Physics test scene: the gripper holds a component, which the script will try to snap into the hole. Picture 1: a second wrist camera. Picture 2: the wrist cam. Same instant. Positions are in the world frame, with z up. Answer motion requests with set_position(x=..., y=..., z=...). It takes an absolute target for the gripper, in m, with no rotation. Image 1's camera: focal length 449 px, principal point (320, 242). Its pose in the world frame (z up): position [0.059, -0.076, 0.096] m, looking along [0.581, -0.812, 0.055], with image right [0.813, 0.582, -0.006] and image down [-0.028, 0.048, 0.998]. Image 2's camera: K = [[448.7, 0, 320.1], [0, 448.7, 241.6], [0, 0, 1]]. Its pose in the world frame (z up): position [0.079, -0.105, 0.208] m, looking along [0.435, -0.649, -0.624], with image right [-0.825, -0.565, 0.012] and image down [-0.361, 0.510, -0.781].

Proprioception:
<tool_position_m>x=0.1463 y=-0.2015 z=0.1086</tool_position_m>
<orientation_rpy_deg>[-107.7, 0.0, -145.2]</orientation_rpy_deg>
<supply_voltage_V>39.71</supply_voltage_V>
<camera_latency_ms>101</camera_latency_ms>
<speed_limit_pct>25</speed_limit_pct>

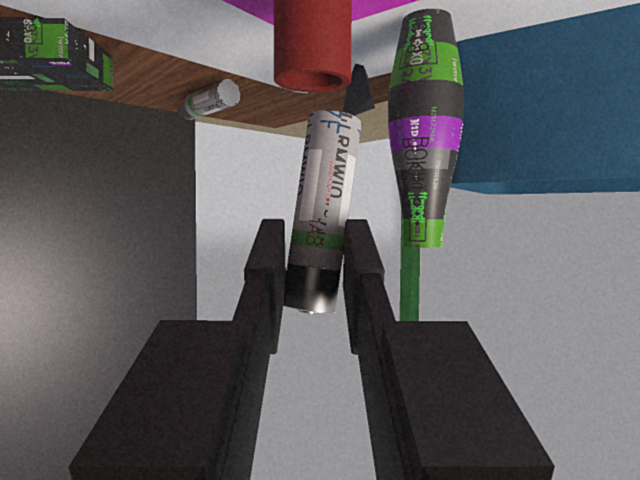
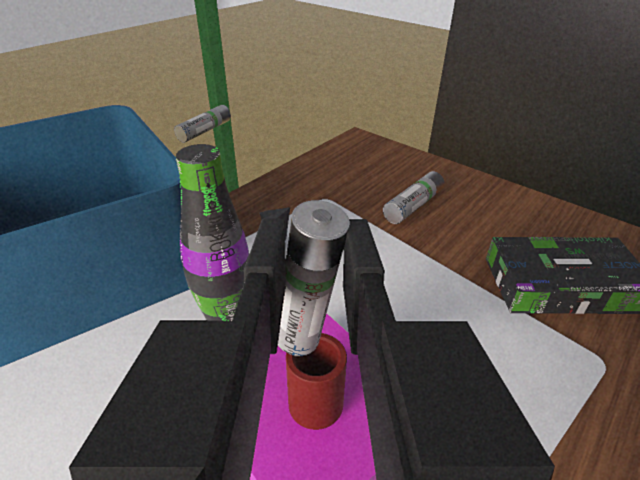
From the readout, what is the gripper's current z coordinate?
0.1086

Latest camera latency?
101 ms

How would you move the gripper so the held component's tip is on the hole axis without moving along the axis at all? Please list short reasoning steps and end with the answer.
Now at x=0.1463 y=-0.2015 z=0.1086
Move by x=-0.0065 y=-0.0043 z=0.0000
x: 0.1463 - 0.0065 = 0.1398
y: -0.2015 - 0.0043 = -0.2058
z: 0.1086 + 0.0000 = 0.1086
Answer: set_position(x=0.1398, y=-0.2058, z=0.1086)
